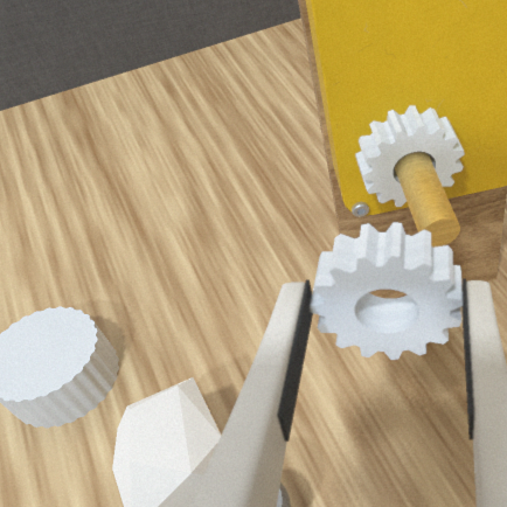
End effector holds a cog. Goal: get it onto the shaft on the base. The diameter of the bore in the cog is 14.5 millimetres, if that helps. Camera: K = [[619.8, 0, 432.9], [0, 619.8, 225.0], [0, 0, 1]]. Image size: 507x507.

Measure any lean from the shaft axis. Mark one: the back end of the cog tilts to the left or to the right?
left
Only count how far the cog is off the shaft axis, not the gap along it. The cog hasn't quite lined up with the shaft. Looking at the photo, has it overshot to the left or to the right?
It has overshot to the left.
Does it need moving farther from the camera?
Yes.
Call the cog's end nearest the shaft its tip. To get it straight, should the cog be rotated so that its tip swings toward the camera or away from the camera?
Toward the camera
